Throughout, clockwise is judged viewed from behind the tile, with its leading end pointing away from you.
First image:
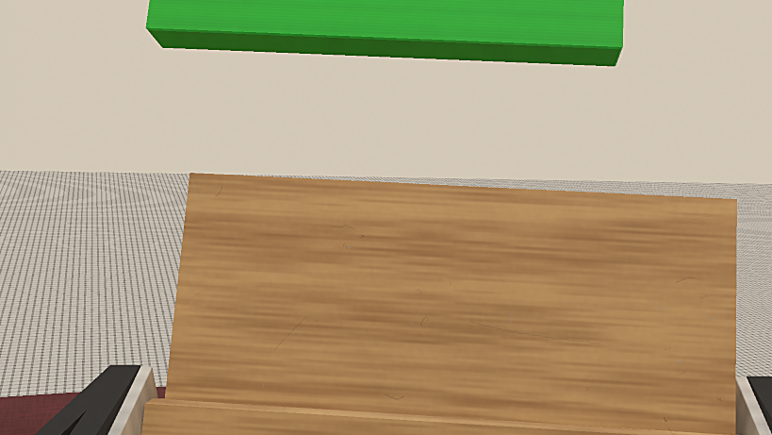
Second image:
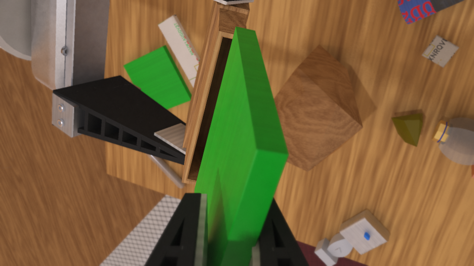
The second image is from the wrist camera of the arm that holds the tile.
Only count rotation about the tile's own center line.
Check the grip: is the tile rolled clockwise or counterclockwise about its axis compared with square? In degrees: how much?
clockwise, 13°
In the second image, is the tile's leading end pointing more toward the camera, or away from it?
away
